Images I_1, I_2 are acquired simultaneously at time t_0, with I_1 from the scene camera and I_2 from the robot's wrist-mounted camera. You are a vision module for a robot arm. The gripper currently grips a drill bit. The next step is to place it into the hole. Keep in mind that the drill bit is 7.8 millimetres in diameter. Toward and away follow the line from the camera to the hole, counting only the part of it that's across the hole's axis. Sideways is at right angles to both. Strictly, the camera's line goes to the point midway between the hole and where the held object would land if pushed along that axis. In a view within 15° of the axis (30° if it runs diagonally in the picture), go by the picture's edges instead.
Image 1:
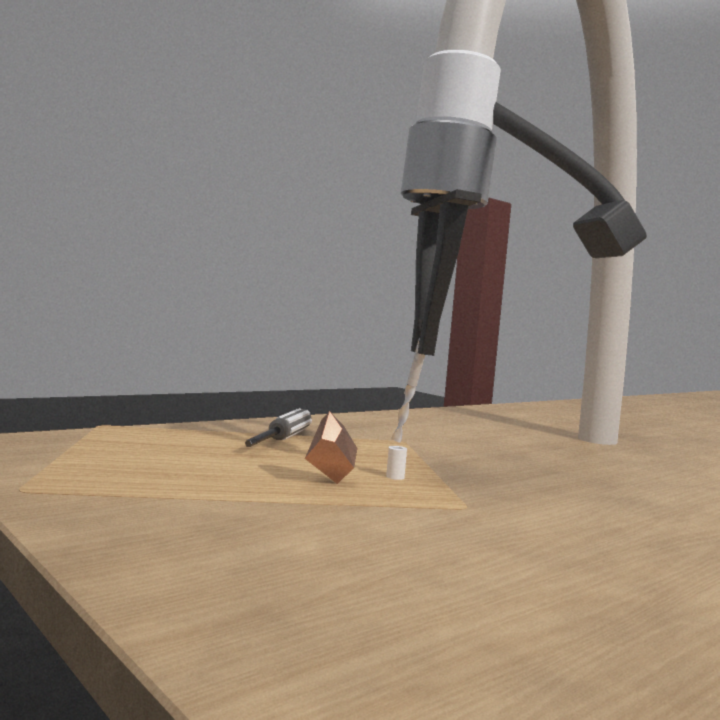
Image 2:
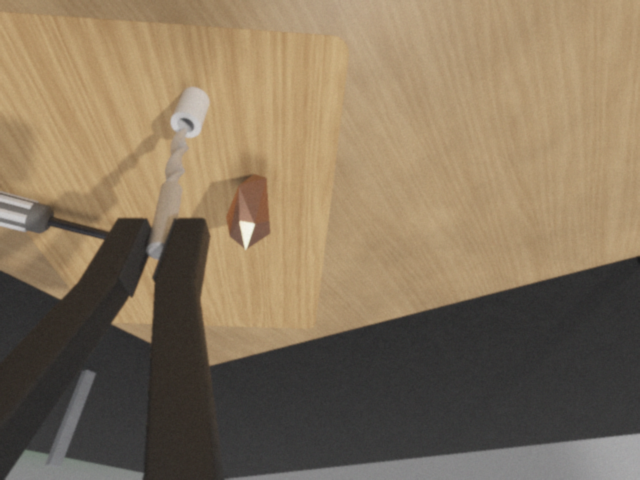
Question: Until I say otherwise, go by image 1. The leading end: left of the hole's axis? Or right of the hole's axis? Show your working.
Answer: Leading end at x=396, y=440, hole at x=397, y=447
Gap along the axis ≈ 5.4 mm
Pushed straight in, it lands at x=395, y=447
Its miss has a component of 2.5 px left
Scale that way ≈ 1.32 px/mm
Offset = 2.5 / 1.32 = 1.9 mm
So: Left
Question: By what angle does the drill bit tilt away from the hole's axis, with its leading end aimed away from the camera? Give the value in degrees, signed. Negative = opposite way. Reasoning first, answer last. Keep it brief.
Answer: If it were straight, the drill bit would be seen about 79° from end-on
It's seen about 72° from end-on
Its back end leans 79 - 72 = 7° closer to the camera, so its leading end points farther from the camera
So: +7
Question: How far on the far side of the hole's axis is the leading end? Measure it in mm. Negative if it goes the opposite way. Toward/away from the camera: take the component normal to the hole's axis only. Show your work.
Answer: Image 1: leading end at x=396, y=440, hole at x=397, y=447
Image 2: leading end at x=182, y=134, hole at x=185, y=125
Let g be the gap along the axis, d the offset away from image 1's camera, and s the offset to the right in image 1
s ≈ -1.9 mm
In image 1 it looks 5.4 mm out along the axis: 0.98 g + 0.2 d = 5.4
In image 2 it looks -0.1 mm across the axis (right is positive): -0.97 d - 0.26 s = -0.1
Solving: g = 5.4 mm, d = 0.6 mm
So: +0.6
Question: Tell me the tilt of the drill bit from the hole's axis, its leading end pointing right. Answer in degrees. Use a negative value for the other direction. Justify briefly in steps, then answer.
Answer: Leading end at x=396, y=440
50 mm back along its center line: x=413, y=378
If it were straight, that would be at x=401, y=375
The difference has a component of 11.8 px right
At about 1.34 px/mm, that's 11.8 / 1.34 = 8.8 mm
Its back end leans asin(8.8 / 50) = 10° that way, so its leading end points left
So: -10
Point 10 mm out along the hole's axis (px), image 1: x=398, y=435
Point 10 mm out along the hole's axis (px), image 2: x=181, y=137
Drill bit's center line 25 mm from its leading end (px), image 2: x=176, y=162
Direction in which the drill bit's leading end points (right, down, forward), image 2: [-0.17, -0.66, 0.73]
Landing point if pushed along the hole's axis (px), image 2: x=184, y=128
